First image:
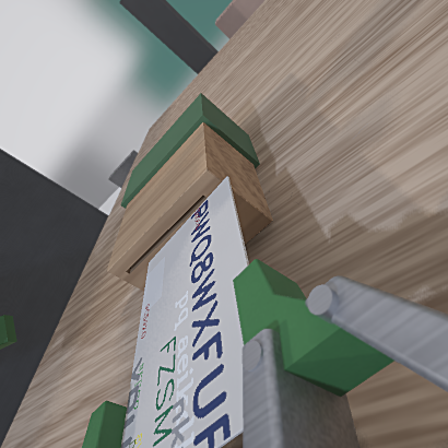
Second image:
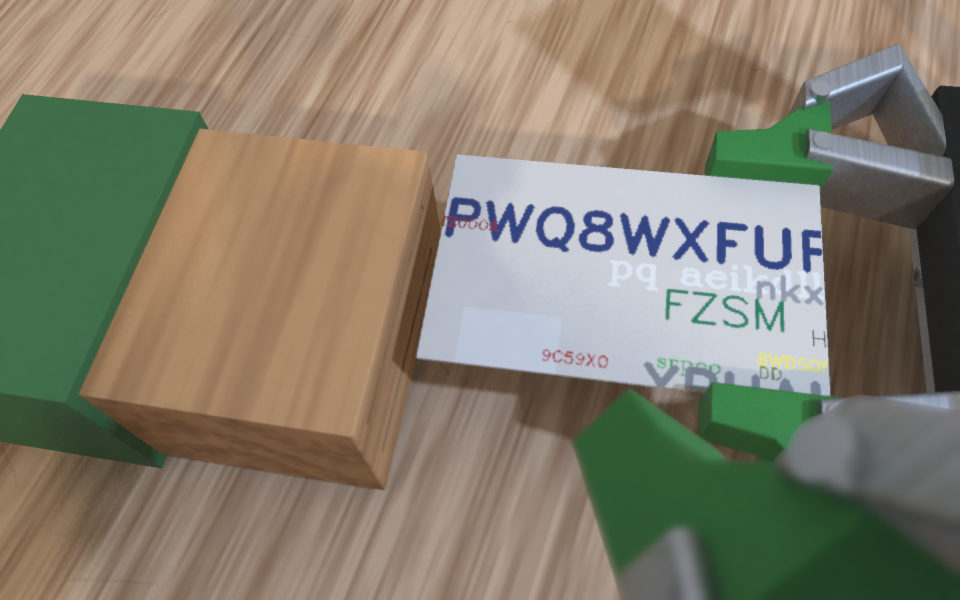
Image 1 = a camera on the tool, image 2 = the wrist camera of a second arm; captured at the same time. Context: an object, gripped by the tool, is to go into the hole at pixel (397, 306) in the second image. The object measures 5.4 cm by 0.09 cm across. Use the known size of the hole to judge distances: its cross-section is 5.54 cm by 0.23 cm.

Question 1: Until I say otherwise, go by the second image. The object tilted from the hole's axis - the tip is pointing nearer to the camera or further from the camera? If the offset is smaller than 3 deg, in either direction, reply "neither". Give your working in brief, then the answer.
If it were straight, the object would be seen about 79° from end-on
It's seen about 80° from end-on
Its tail end leans 80 - 79 = 1° further from the camera, so its tip points nearer to the camera
So: neither

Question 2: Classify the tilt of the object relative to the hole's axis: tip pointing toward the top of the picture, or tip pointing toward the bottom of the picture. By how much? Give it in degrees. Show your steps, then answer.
Tip at (437, 250)
50 mm back along its center line: (656, 272)
If it were straight, that would be at (656, 276)
The difference has a component of 4.0 px toward the top of the picture
At about 4.48 px/mm, that's 4.0 / 4.48 = 0.9 mm
Its tail end leans asin(0.9 / 50) = 1° that way, so its tip points toward the bottom of the picture
So: 1 deg down

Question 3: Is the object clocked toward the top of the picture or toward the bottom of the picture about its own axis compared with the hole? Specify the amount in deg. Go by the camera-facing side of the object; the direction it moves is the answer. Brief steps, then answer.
Across its tip, its midline runs from (417, 352) to (455, 160)
Matched to the hole, that would run from (416, 349) to (455, 163)
So it's rolled about 3° toward the bottom of the picture
So: 3 deg down

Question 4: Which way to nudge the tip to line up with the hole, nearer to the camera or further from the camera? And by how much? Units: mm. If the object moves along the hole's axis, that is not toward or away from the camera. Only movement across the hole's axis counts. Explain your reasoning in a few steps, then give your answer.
The second image: tip at (437, 250), hole at (397, 306)
The first image: tip at (186, 222), hole at (164, 236)
Let g be the gap along the axis, d the offset away from the second image's camera, and s the offset downward in the second image
s ≈ -13.9 mm
In the second image it looks 7.5 mm out along the axis: 0.97 g + 0.23 d + 0.01 s = 7.5
In the first image it looks 8.4 mm across the axis (right is positive): 1.0 d - 0.06 s = 8.4
Solving: g = 6.1 mm, d = 7.6 mm
So: 7.6 mm nearer

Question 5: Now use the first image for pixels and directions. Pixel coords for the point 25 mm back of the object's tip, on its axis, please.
(186, 262)

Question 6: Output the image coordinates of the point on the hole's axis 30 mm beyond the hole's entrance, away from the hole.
(158, 287)

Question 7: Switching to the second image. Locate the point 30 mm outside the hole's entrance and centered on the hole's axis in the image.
(530, 324)

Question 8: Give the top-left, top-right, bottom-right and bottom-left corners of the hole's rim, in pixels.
(422, 203), (423, 209), (368, 425), (366, 422)

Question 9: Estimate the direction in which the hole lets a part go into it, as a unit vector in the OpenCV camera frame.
[-0.98, -0.13, 0.13]

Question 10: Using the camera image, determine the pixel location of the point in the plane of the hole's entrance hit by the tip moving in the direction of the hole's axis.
(412, 247)

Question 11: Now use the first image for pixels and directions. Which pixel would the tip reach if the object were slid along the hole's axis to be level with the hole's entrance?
(186, 214)

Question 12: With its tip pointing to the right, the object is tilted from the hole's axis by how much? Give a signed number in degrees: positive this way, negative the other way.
-1

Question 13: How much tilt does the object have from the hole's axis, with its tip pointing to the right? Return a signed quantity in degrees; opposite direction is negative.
-1

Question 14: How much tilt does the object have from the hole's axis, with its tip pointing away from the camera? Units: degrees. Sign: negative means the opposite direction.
1
